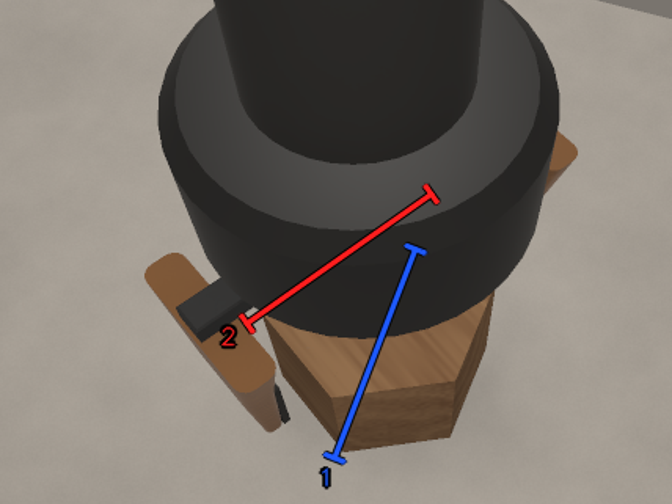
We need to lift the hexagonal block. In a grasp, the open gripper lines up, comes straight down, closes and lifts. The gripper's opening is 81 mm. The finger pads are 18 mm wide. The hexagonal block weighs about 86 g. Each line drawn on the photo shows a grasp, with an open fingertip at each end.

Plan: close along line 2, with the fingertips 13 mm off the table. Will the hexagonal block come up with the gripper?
No.
